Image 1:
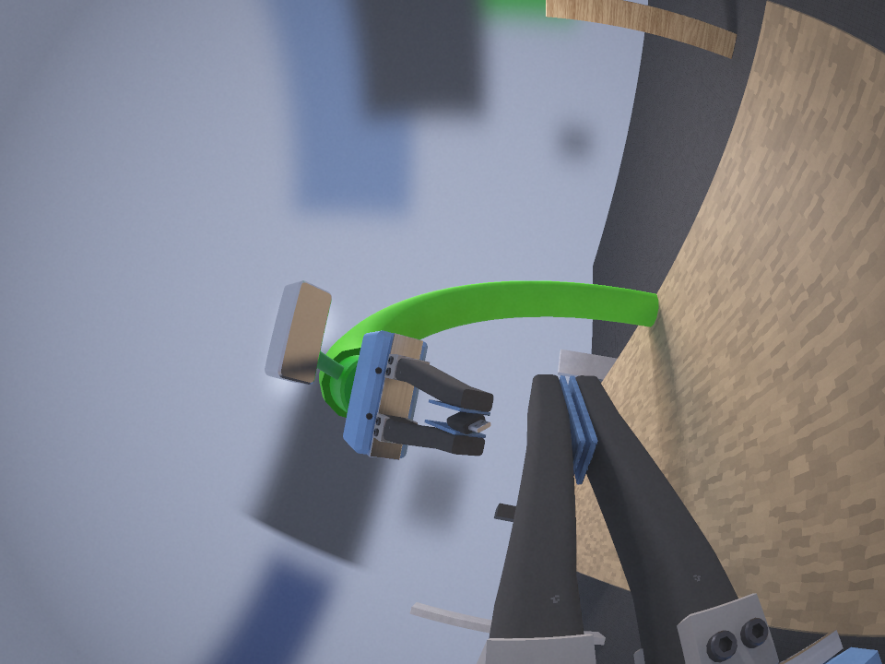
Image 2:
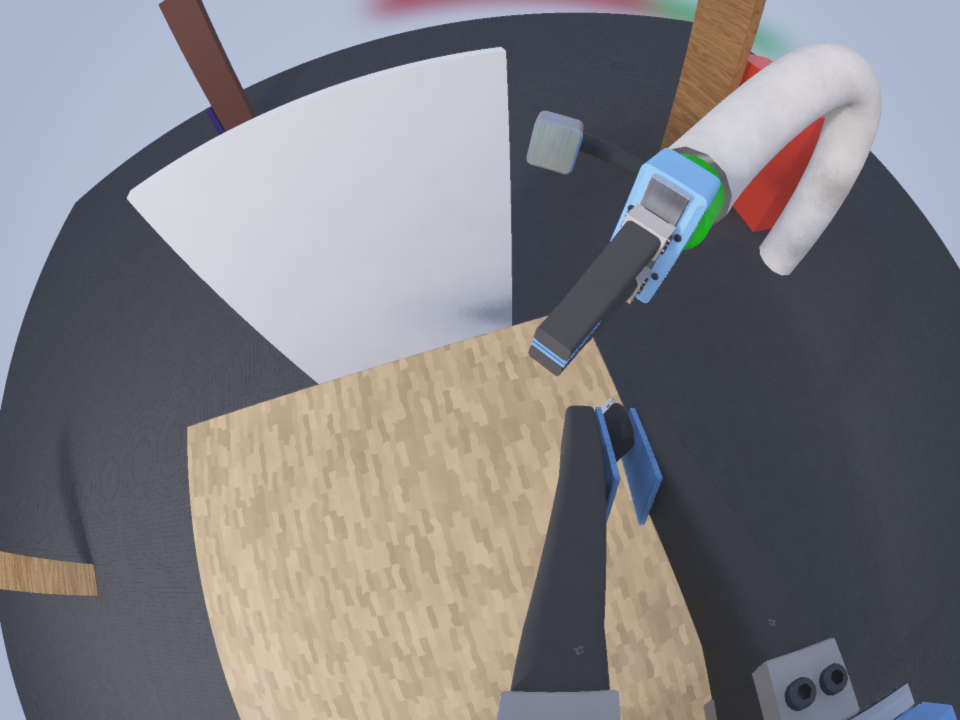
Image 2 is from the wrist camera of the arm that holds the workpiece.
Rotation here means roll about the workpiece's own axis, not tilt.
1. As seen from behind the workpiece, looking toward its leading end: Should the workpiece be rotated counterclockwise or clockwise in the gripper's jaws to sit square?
counterclockwise
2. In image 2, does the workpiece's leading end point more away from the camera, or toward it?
away
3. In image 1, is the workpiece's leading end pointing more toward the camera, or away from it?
toward
